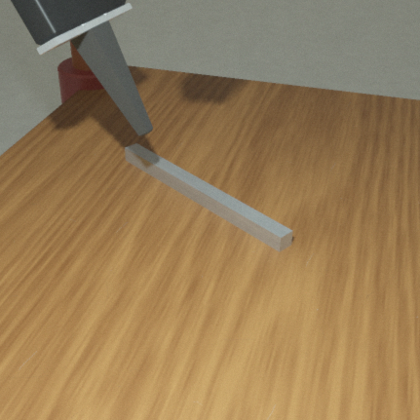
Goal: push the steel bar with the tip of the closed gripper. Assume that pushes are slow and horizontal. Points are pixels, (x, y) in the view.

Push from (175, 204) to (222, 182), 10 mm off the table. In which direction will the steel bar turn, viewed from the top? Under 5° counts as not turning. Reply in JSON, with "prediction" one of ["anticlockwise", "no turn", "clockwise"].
{"prediction": "anticlockwise"}
